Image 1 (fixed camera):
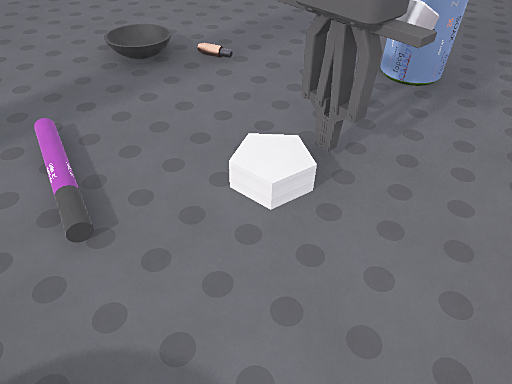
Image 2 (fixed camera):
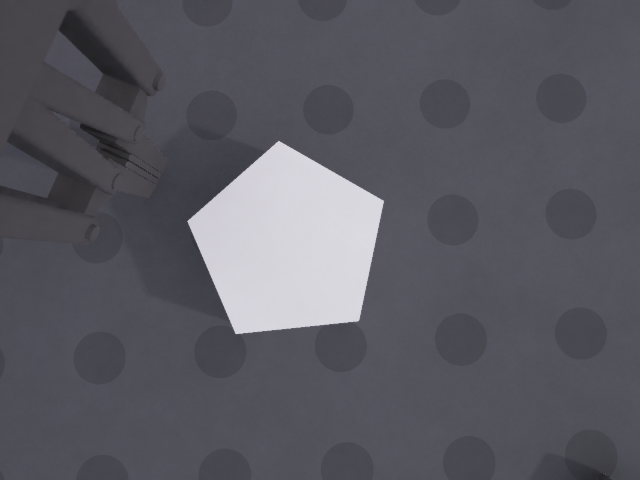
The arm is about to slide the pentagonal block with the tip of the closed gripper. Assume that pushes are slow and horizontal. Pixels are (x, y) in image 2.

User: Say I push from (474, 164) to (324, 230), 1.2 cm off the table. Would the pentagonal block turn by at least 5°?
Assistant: No

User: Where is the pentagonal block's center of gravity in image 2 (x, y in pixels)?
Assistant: (291, 245)
